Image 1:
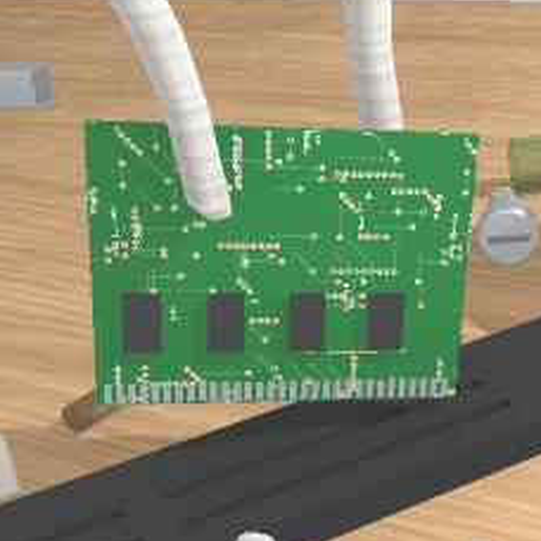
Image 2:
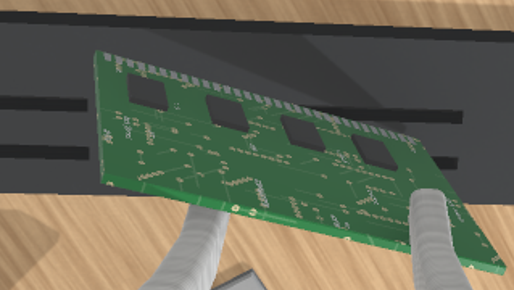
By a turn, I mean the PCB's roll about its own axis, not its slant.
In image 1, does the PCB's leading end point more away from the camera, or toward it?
away
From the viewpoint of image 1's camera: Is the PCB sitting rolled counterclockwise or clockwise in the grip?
clockwise
